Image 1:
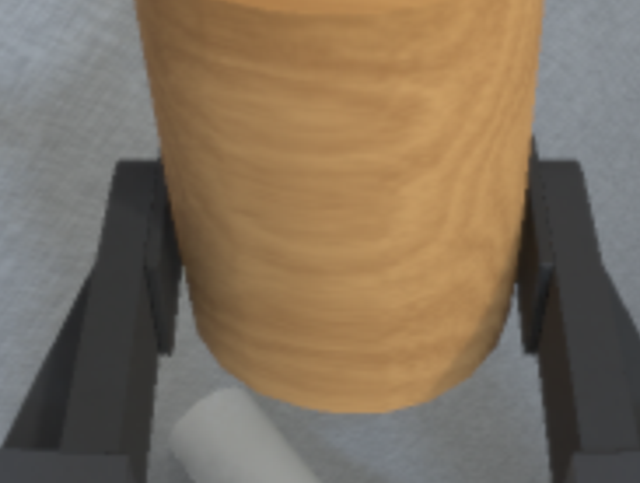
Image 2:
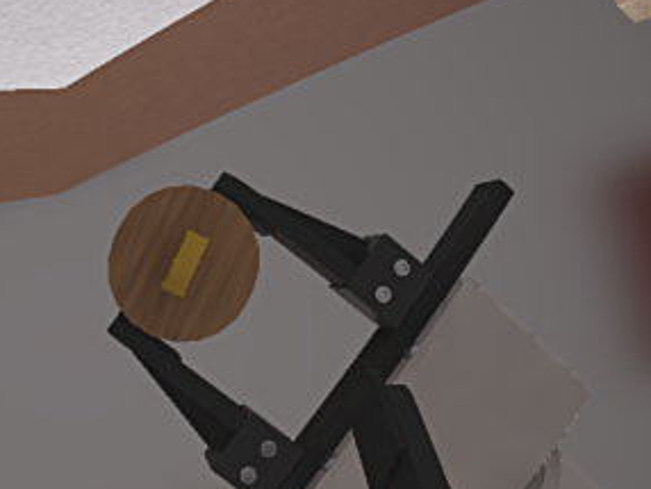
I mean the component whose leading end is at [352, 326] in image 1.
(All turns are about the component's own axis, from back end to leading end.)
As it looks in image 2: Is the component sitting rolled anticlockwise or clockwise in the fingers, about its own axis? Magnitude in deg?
12.3° anticlockwise
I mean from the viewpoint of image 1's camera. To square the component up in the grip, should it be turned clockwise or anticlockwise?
Anticlockwise
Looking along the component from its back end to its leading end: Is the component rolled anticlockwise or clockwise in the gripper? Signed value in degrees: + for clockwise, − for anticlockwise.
12.3
